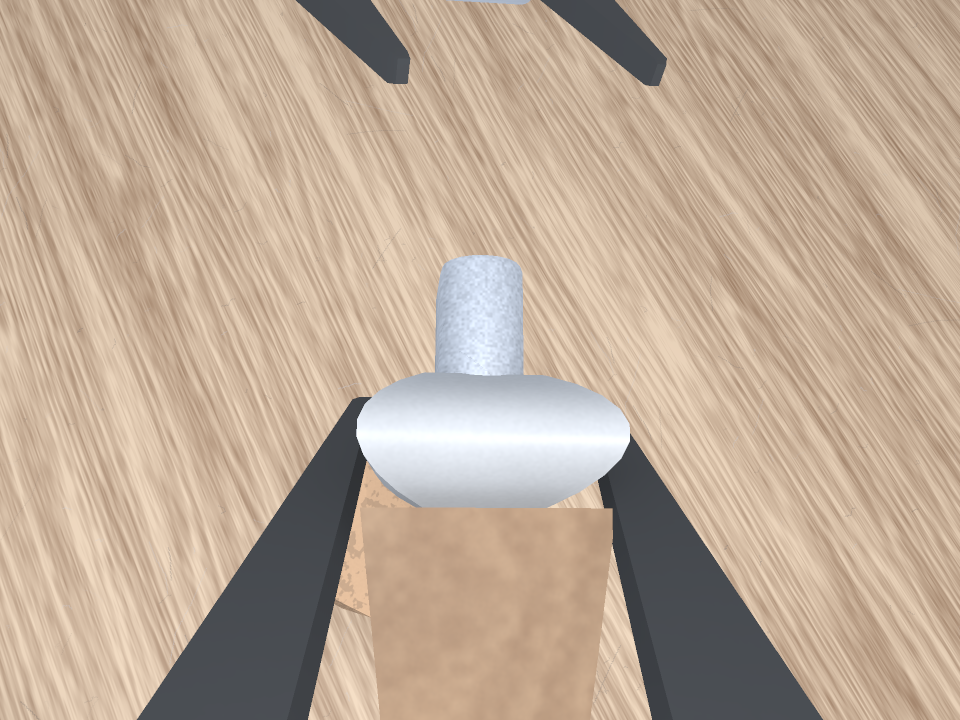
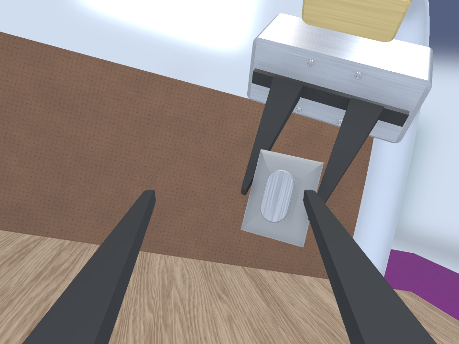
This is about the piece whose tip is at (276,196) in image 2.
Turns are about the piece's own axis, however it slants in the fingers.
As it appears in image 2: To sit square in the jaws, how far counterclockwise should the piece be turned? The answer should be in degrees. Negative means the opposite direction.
-6.4
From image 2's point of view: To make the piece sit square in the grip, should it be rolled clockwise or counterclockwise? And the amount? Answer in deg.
6.4° clockwise
